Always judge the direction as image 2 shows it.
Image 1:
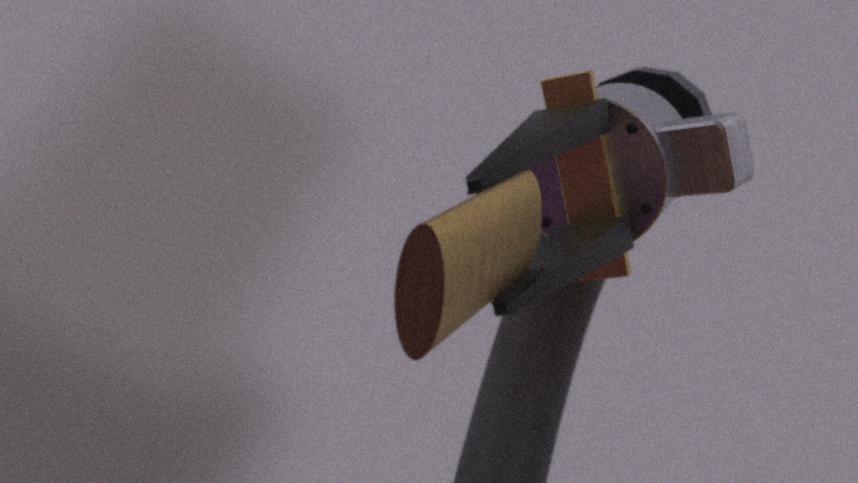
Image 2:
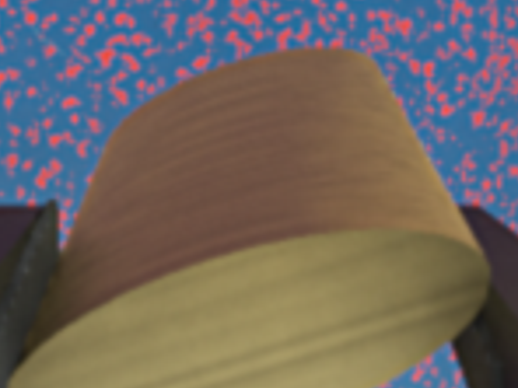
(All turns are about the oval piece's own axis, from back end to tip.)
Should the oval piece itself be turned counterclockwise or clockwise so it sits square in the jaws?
Clockwise

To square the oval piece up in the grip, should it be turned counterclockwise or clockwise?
Clockwise

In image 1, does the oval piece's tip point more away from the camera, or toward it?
Toward
